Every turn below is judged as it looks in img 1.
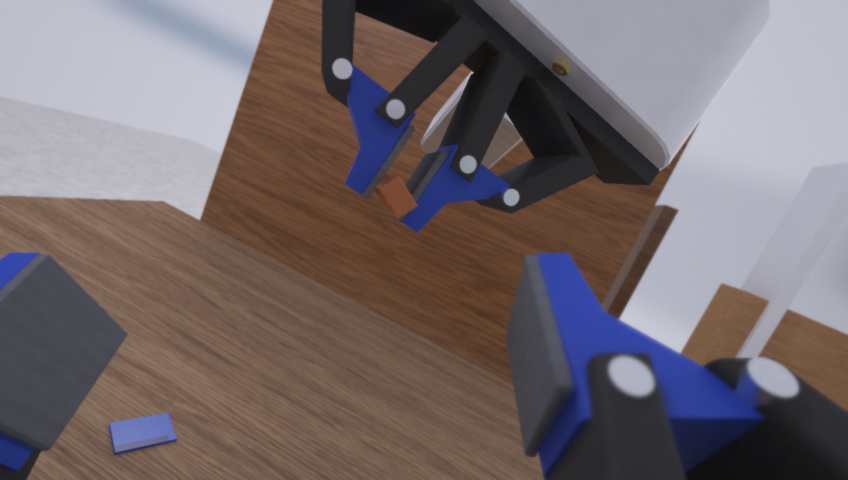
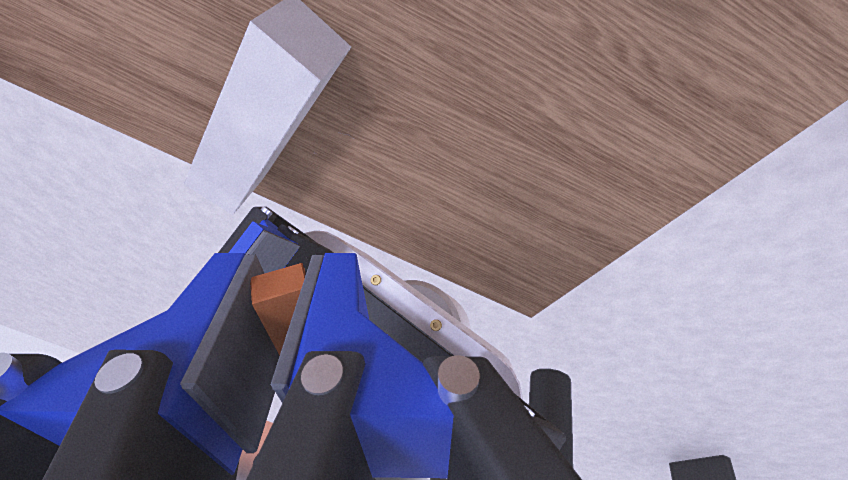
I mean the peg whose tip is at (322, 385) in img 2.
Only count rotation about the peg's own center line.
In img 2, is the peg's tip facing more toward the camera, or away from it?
away
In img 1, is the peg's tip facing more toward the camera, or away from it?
toward
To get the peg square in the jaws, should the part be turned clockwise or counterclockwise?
counterclockwise
